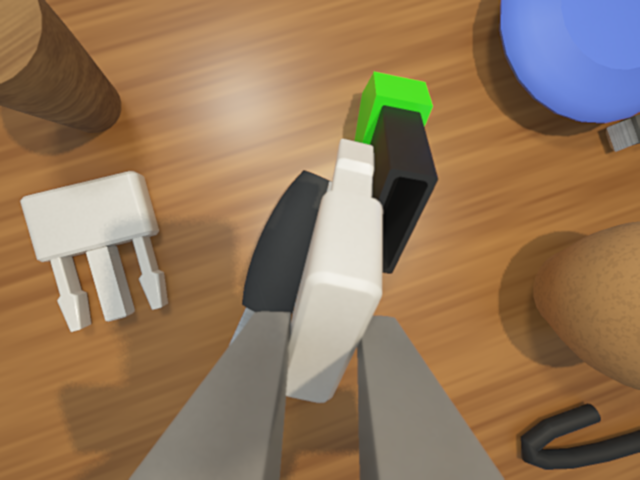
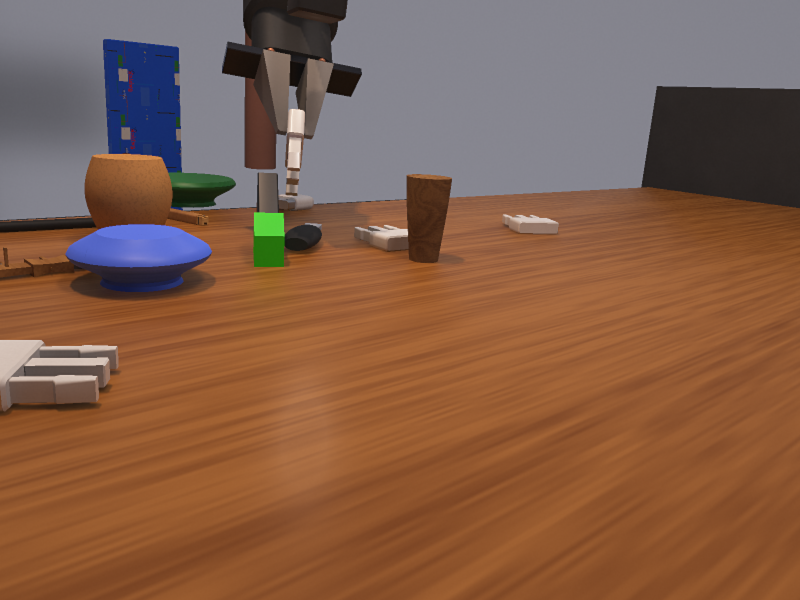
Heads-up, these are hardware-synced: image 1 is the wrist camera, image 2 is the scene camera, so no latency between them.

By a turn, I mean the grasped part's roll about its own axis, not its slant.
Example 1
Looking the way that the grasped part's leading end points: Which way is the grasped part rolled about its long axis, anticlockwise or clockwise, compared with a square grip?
clockwise

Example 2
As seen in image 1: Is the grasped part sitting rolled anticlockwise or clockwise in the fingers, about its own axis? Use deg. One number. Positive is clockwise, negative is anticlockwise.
10

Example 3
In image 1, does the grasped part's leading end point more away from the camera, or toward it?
away
